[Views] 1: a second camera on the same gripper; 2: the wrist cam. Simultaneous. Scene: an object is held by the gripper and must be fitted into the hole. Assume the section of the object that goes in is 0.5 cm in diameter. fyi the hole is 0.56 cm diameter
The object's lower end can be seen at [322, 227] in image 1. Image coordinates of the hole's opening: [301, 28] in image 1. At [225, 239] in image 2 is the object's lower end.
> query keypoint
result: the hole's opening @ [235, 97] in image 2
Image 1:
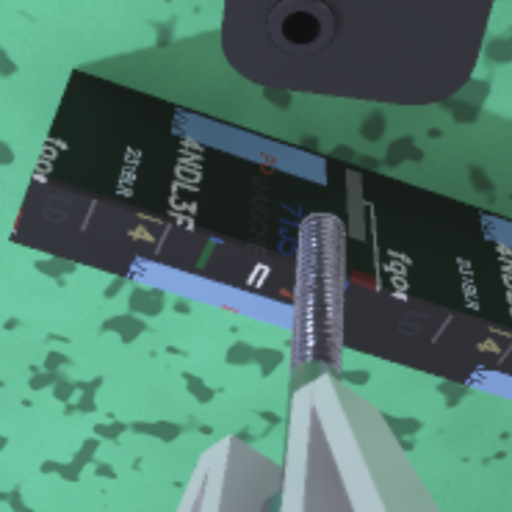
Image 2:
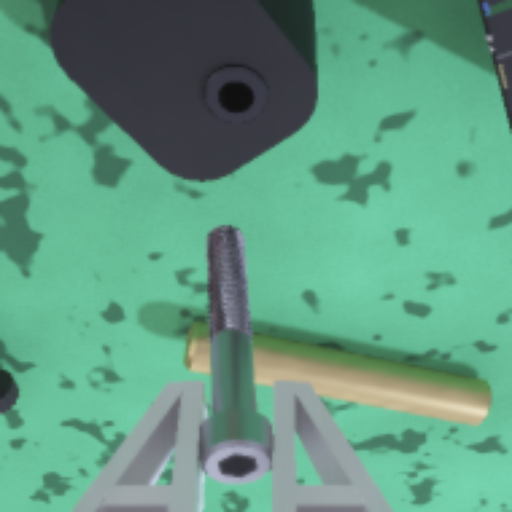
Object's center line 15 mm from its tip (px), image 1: [316, 347]
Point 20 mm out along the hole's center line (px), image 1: [300, 115]
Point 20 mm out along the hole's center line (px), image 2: [231, 179]
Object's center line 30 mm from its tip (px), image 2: [235, 425]
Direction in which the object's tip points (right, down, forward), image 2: [-0.08, -0.79, 0.61]
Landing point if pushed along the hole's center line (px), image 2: [234, 76]
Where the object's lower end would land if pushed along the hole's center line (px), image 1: [318, 42]

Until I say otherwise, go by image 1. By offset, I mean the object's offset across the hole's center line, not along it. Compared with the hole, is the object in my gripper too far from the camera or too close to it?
It's too far from the camera.

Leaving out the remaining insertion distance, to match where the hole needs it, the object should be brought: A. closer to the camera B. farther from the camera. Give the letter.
A

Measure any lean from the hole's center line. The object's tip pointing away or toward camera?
toward

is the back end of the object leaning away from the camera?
yes

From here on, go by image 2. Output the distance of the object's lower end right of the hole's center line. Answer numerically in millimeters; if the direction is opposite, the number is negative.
-0.4

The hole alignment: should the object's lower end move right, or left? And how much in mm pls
Right, 0.4 mm
